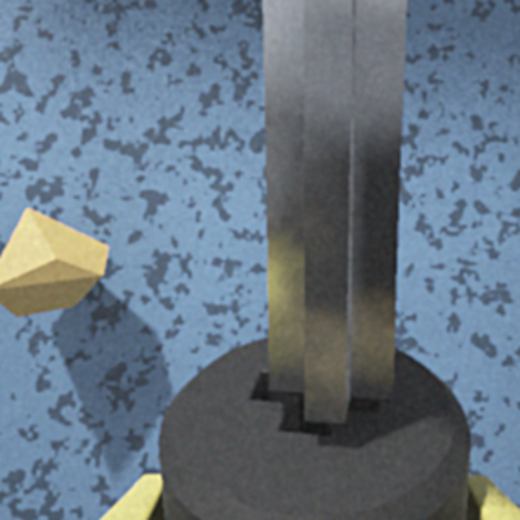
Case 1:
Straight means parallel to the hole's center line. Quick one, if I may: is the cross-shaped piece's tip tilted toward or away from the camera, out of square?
Toward
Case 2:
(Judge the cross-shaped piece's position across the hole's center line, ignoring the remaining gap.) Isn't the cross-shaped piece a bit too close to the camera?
Yes
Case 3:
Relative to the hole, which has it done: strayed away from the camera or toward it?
toward
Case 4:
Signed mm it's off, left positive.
-2 mm
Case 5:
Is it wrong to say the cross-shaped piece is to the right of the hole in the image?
No
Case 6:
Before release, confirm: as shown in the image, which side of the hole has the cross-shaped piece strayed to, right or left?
Right
